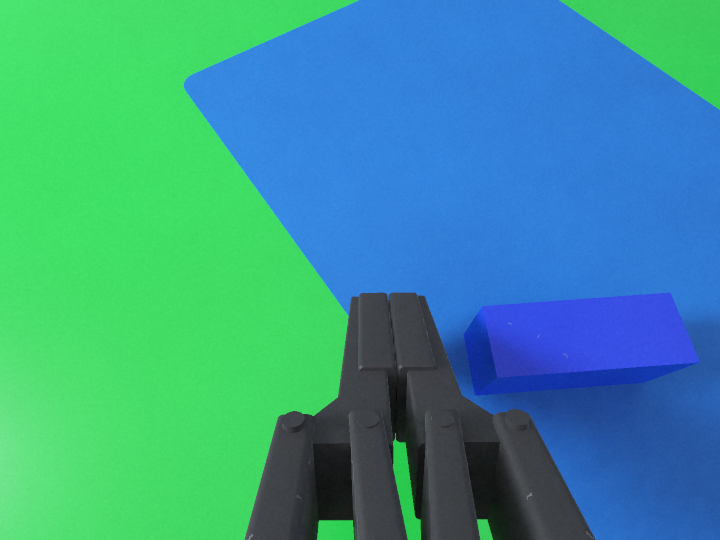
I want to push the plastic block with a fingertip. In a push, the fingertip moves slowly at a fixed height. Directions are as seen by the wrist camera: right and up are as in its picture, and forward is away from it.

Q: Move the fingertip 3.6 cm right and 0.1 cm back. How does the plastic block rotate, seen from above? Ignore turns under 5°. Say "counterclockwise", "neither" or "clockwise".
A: neither

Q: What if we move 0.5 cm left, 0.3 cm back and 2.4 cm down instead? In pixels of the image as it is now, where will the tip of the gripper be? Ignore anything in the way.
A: (373, 400)
